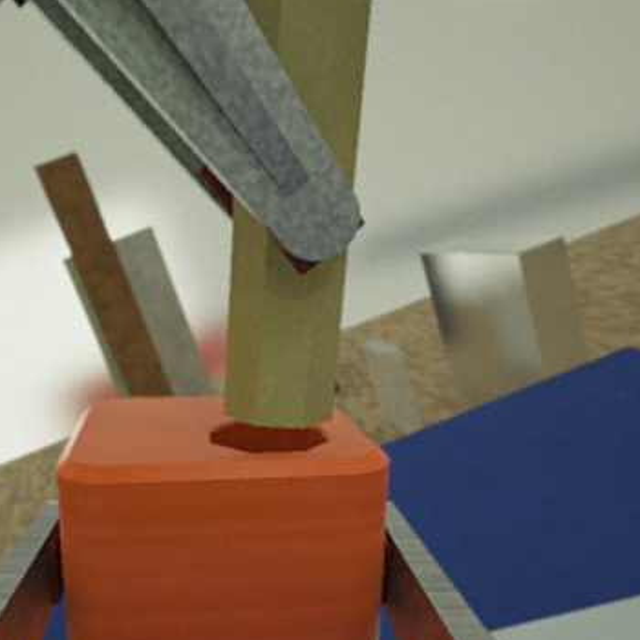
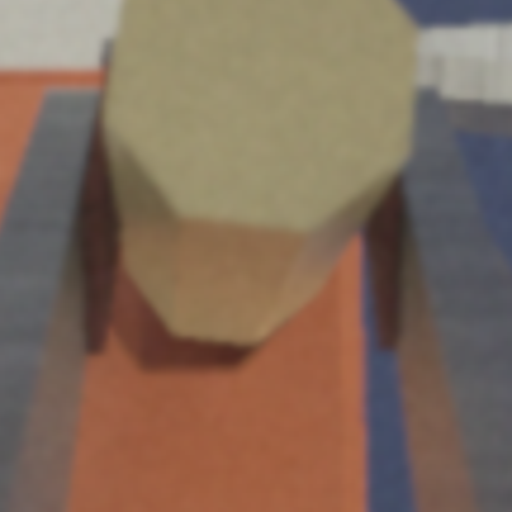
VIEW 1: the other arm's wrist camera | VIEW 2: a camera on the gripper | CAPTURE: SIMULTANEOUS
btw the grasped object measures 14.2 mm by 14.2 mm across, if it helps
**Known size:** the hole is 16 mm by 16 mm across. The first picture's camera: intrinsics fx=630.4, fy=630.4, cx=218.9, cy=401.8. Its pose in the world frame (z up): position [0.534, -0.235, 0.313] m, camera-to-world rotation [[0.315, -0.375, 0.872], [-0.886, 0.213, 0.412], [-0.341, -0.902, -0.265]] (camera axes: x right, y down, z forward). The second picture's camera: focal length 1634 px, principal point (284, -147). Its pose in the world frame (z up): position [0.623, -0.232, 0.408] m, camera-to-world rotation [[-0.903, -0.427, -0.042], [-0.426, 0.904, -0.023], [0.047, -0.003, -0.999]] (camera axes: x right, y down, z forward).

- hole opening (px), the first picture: (267, 434)
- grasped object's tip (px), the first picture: (276, 411)
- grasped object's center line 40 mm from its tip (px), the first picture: (299, 85)
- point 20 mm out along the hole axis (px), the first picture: (269, 289)
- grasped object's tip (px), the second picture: (227, 241)
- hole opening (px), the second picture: (192, 257)
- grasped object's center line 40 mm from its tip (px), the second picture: (254, 114)
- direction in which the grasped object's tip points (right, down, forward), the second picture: [-0.07, 0.38, 0.92]
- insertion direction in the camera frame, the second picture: [-0.02, 0.34, 0.94]
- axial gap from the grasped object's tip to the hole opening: 0.0039 m
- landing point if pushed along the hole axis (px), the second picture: (227, 247)
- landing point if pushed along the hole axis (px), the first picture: (276, 439)
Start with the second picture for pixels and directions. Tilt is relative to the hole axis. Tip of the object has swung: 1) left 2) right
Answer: 1
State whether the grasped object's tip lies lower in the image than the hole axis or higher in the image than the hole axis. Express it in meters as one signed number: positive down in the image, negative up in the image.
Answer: -0.0008
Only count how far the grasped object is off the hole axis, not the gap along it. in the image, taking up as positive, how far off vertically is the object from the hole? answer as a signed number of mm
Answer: +0.8 mm
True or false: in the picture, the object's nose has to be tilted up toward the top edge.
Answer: True
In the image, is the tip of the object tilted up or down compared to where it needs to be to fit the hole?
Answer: down
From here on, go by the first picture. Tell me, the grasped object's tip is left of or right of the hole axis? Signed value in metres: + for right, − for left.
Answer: 0.0012
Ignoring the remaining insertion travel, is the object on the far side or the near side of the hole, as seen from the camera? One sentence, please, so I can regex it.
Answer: It is on the near side.
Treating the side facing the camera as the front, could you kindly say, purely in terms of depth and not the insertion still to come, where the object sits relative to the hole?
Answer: In front of it
